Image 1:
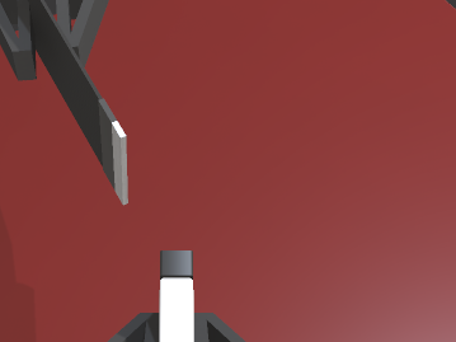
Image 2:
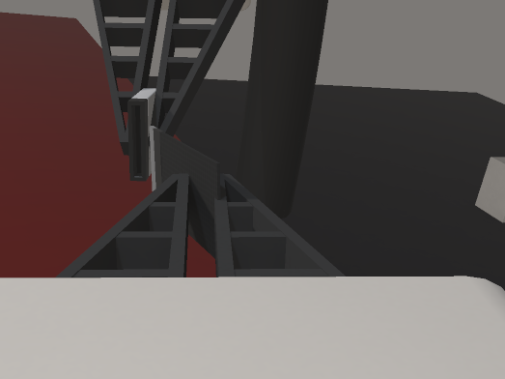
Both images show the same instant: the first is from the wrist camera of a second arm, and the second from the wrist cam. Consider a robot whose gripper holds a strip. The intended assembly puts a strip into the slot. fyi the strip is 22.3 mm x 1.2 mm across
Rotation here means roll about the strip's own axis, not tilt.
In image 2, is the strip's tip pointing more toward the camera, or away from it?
Away
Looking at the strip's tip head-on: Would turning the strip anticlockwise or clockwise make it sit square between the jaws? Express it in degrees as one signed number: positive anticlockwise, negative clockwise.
1.6
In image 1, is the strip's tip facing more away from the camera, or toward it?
Toward
